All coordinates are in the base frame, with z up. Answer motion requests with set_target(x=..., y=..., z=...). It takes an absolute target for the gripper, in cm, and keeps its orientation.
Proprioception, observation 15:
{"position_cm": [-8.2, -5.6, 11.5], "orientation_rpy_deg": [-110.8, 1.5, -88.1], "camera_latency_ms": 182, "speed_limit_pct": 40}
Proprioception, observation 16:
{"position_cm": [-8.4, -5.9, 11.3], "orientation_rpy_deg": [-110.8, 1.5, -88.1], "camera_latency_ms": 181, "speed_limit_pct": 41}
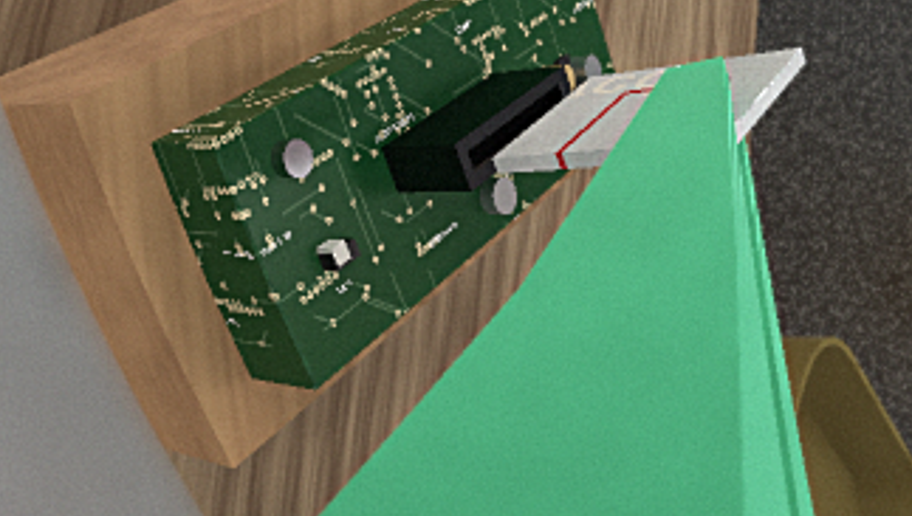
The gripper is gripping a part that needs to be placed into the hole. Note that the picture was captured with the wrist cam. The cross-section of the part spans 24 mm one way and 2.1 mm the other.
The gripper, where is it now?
[-8.4, -5.9, 11.3]
